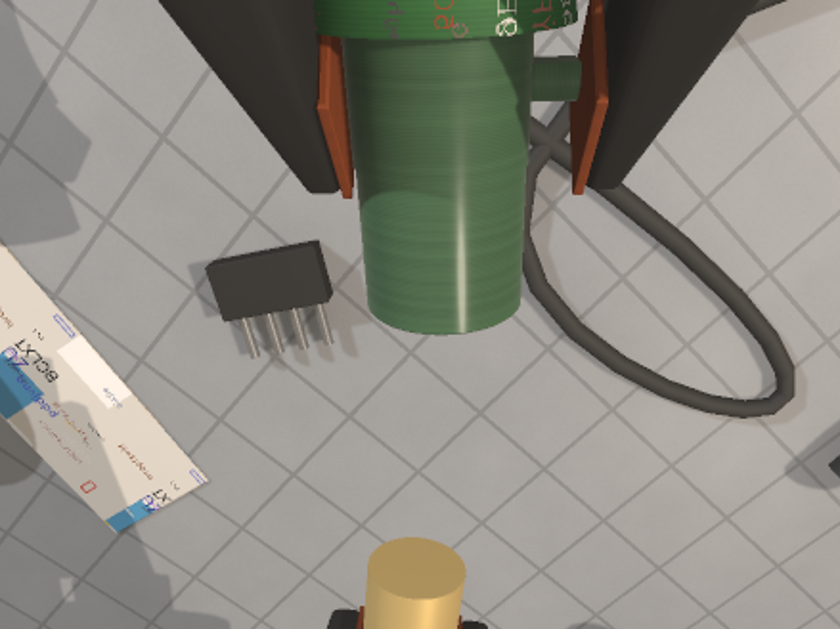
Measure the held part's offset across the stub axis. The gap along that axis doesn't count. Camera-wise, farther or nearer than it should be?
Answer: Farther

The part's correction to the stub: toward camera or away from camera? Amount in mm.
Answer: Toward camera, 11.9 mm.

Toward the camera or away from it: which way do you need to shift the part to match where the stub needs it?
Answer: Toward

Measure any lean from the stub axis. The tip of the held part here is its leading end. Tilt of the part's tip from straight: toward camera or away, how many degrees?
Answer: Away, 6°

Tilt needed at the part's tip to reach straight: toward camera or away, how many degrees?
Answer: Toward, 6°

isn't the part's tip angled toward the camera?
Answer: no

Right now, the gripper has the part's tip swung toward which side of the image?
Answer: Right
